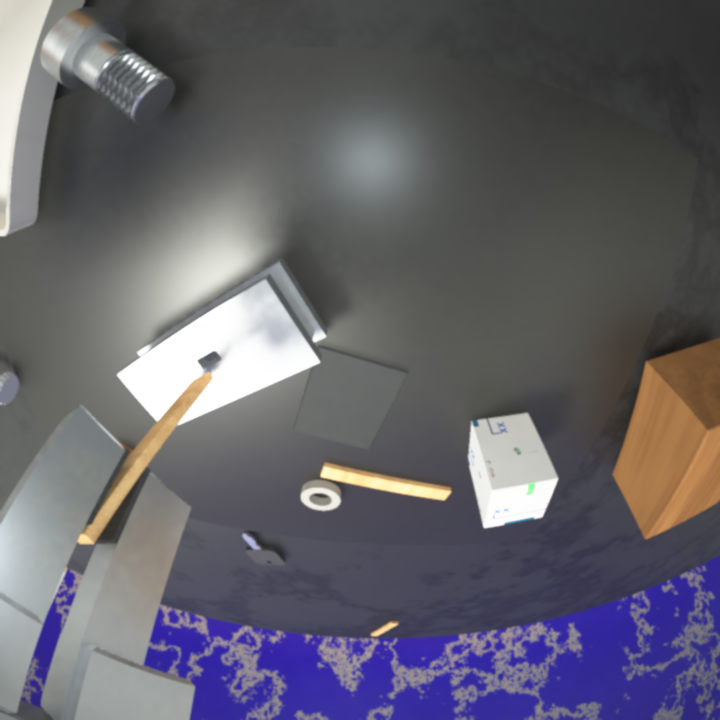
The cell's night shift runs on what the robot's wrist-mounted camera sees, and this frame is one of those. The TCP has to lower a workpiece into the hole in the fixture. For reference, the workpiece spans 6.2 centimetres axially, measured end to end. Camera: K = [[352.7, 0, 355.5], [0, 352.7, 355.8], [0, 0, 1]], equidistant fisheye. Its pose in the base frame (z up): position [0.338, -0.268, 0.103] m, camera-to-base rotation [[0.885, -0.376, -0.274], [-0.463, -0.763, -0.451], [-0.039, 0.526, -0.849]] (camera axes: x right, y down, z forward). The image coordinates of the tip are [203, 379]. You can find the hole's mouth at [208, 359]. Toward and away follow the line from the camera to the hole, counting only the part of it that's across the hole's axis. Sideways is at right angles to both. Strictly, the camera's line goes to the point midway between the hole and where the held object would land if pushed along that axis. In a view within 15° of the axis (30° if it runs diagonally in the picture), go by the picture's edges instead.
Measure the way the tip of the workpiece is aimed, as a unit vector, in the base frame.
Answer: [0.00, -0.10, -1.00]
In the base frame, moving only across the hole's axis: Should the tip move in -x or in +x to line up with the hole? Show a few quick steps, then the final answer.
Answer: Move right ≈ -1.9 mm, along [0.37, -0.93, 0.00]
Move away from the camera ≈ -5.4 mm, along [-0.93, -0.37, 0.00]
x: -1.9 × 0.37 + -5.4 × -0.93 = 4.3 mm
Answer: +x
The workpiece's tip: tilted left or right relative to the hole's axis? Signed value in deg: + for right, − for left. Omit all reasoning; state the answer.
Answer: 5
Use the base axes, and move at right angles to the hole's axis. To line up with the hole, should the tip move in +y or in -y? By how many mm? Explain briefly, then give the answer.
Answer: Move right ≈ -1.9 mm, along [0.37, -0.93, 0.00]
Move away from the camera ≈ -5.4 mm, along [-0.93, -0.37, 0.00]
y: -1.9 × -0.93 + -5.4 × -0.37 = 3.8 mm
Answer: +y, 3.8 mm
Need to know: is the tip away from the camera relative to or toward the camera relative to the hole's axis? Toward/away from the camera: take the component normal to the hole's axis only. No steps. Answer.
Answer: away
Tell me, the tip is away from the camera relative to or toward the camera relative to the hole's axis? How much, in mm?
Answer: away, 5.4 mm
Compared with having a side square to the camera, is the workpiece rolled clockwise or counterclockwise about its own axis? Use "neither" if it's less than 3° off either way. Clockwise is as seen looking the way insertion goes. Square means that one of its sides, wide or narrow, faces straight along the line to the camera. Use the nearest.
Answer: clockwise
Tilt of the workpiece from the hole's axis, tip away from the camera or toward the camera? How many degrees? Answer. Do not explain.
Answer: away, 2°
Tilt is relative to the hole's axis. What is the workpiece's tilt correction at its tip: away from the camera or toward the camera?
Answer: The tip needs 2° toward the camera.
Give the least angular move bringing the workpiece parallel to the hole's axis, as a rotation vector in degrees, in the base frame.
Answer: [6, 0, 0]
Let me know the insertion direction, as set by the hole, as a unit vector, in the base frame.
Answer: [0.00, 0.00, -1.00]
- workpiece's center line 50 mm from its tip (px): [110, 498]
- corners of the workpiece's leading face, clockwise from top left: [192, 380], [209, 371], [214, 378], [197, 387]
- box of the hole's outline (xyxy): [195, 349, 222, 369]
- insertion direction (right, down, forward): [0.04, -0.53, 0.85]
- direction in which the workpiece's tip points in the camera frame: [0.08, -0.45, 0.89]
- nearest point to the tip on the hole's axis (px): [205, 364]
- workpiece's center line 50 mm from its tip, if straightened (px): [126, 513]
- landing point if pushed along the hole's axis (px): [206, 374]
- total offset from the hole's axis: 5.8 mm
